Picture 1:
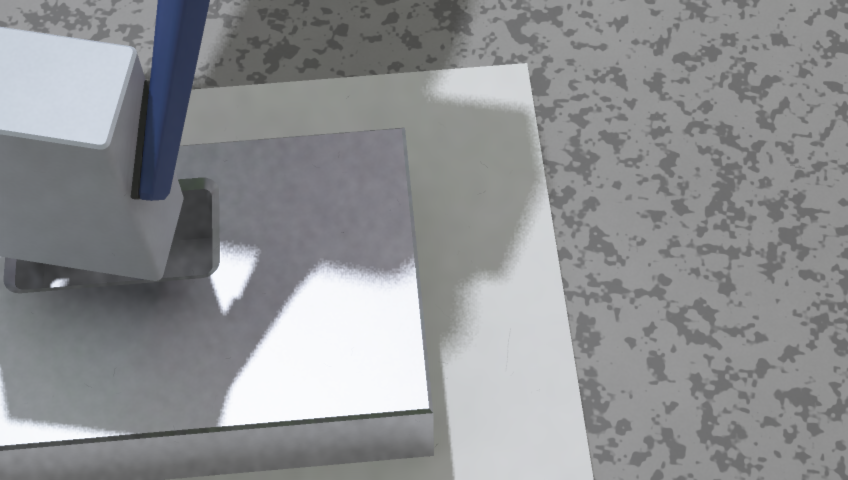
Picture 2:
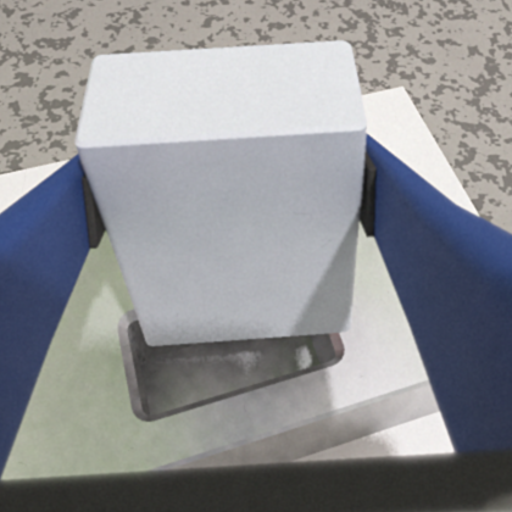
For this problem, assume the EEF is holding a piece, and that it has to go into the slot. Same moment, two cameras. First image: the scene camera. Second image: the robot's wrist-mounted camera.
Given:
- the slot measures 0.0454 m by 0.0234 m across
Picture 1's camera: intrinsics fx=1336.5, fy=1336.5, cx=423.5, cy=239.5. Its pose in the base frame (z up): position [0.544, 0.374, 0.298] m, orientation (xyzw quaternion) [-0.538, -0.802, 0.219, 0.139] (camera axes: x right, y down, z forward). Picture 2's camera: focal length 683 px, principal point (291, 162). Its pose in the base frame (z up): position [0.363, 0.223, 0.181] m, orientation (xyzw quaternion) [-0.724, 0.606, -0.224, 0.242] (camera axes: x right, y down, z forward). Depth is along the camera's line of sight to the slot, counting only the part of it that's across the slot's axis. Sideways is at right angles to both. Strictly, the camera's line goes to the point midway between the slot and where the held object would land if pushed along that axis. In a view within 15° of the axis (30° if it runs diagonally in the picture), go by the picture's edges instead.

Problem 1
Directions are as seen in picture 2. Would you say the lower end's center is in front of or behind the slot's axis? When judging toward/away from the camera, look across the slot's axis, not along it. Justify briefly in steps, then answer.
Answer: Picture 2: lower end at (248, 296), slot at (230, 337)
Picture 1: lower end at (77, 223), slot at (113, 234)
Let g be the gap along the axis, d the offset away from picture 2's camera, and s the offset to the right in picture 2
s ≈ 4.7 mm
In picture 2 it looks 8.4 mm out along the axis: 0.41 g + 0.91 d - 0.03 s = 8.4
In picture 1 it looks 5.2 mm out along the axis: 0.55 g - 0.71 d + 0.45 s = 5.2
Solving: g = 11.2 mm, d = 4.3 mm
So: behind
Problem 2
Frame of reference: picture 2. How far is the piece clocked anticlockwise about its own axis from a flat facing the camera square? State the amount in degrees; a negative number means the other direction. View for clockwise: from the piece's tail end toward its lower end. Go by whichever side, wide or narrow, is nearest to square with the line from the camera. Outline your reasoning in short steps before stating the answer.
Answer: Across its lower end, its midline runs from (152, 302) to (342, 289)
Square to the camera, that would run from (152, 310) to (341, 282)
So it's rolled about 5° clockwise
So: -5
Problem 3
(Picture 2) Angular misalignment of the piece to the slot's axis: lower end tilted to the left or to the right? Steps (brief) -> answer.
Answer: Lower end at (248, 296)
50 mm back along its center line: (228, 137)
If it were straight, that would be at (242, 156)
The difference has a component of 12.7 px to the left
At about 5.92 px/mm, that's 12.7 / 5.92 = 2.1 mm
Its tail end leans asin(2.1 / 50) = 2° that way, so its lower end points to the right
So: right
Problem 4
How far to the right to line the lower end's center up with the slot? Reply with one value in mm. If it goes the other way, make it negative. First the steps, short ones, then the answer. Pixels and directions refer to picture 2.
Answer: Lower end at (248, 296), slot at (230, 337)
Gap along the axis ≈ 11.2 mm
Pushed straight in, it lands at (249, 318)
Its miss has a component of 20.0 px to the right
Scale that way ≈ 4.27 px/mm
Offset = 20.0 / 4.27 = 4.7 mm
So: -4.7
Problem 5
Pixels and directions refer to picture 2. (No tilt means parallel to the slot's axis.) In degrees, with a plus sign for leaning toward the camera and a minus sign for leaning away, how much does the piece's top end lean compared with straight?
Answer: -5°
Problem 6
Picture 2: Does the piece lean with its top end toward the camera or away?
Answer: away
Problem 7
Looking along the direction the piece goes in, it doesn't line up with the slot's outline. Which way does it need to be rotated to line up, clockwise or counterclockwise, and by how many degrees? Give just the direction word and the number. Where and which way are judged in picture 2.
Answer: counterclockwise 14
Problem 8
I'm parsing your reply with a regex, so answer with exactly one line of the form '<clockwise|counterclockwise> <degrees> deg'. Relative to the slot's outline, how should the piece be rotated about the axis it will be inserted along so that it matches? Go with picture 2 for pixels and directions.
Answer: counterclockwise 14 deg
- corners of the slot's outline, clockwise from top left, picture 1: (18, 199), (210, 183), (211, 269), (11, 286)
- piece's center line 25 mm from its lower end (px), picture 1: (51, 171)
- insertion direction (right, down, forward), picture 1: [0.01, 0.50, 0.87]
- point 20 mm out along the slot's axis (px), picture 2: (226, 296)
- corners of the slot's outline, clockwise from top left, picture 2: (124, 319), (306, 269), (338, 355), (142, 415)
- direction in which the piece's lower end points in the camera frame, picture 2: [0.02, 0.69, 0.73]
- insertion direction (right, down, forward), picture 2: [-0.03, 0.62, 0.78]
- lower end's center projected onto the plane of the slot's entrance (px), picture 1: (89, 248)
